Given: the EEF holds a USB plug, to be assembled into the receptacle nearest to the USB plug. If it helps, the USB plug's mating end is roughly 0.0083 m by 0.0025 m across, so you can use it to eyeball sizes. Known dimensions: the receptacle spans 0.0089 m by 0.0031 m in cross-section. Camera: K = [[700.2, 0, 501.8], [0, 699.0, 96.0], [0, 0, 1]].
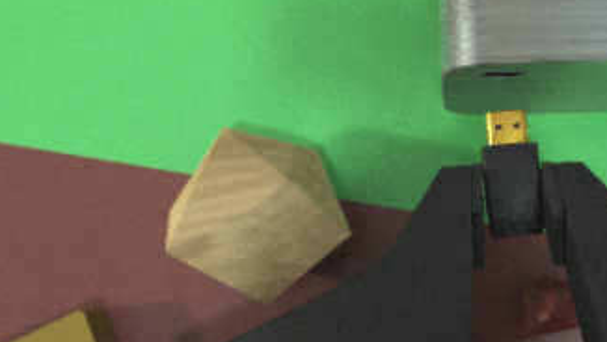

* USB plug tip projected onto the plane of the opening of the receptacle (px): (504, 77)
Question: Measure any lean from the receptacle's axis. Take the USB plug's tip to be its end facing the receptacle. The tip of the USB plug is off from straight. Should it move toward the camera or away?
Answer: away
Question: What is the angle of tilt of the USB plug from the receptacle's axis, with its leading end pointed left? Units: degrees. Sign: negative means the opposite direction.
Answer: 3
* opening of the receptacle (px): (503, 74)
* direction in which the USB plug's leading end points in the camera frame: [-0.09, -0.99, 0.13]
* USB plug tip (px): (505, 111)
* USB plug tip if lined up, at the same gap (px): (504, 108)
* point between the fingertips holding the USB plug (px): (512, 188)
